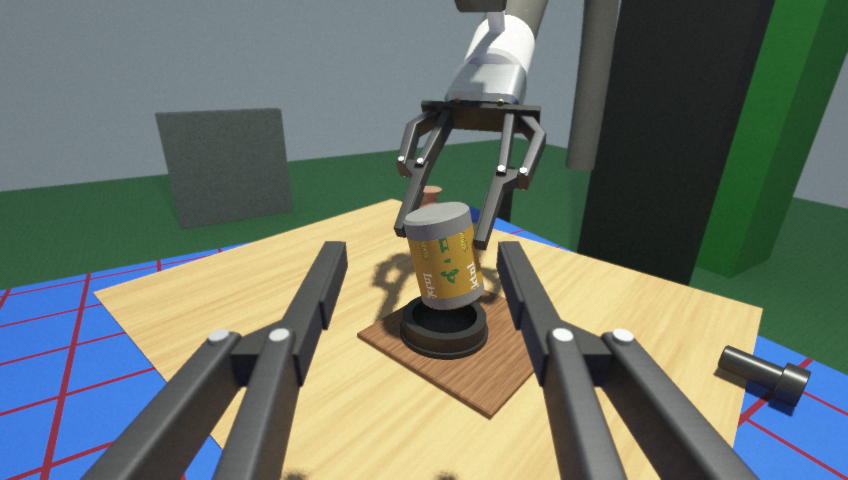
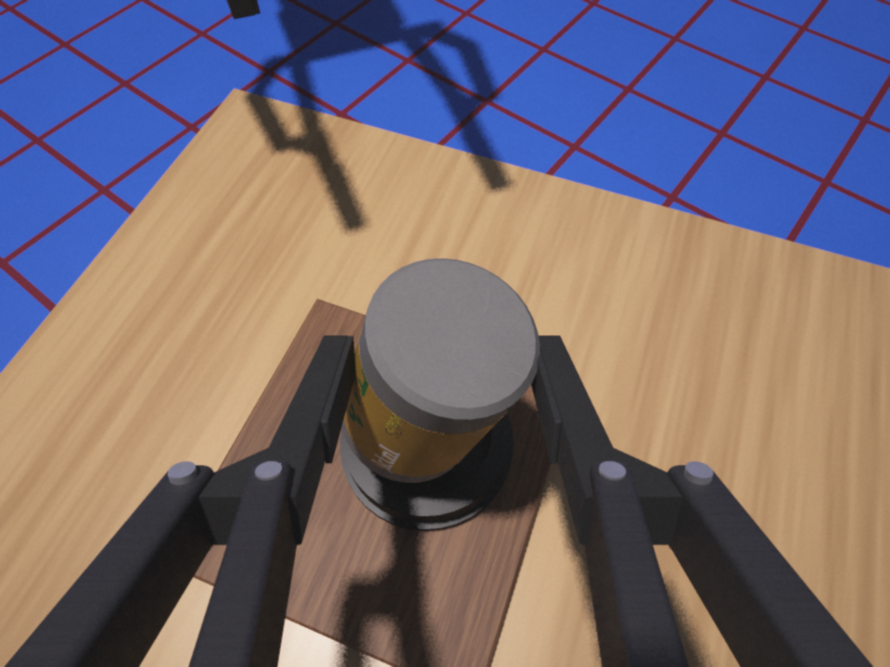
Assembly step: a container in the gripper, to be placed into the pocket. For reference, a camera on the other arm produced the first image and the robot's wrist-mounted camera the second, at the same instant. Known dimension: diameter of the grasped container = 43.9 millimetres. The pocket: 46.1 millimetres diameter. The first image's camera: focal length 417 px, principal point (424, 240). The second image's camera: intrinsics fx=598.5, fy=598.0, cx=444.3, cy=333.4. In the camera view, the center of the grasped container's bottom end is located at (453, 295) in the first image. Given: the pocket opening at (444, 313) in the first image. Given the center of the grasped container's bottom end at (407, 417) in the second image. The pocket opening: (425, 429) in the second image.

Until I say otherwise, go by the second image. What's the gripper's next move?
Swing the container's top 14 degrees left and 3 degrees away from the camera, pivoting on its bottom. Move the container 5.7 mm right. Then push it straight in.
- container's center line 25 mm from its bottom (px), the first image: (446, 262)
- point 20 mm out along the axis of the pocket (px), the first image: (445, 289)
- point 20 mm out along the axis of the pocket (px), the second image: (424, 407)
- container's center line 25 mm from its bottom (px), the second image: (424, 387)
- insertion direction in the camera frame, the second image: [0.00, 0.49, 0.87]
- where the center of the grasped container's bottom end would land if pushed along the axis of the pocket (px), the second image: (410, 433)
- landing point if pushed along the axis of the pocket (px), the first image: (452, 314)
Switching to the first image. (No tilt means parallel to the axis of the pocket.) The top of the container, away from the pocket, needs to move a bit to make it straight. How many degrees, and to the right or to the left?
14° to the right
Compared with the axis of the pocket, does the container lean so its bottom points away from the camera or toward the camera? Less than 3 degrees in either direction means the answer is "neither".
toward
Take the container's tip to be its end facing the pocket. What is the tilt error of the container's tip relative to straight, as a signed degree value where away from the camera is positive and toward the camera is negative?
-5°
